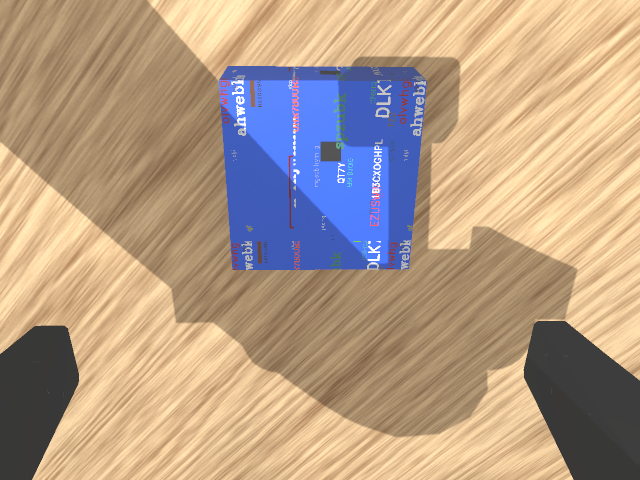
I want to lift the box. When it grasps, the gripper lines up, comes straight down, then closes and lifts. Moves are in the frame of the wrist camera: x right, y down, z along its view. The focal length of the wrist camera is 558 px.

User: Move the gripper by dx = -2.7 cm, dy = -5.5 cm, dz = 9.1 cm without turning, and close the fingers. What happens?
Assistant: A finger hits the box on the way in.
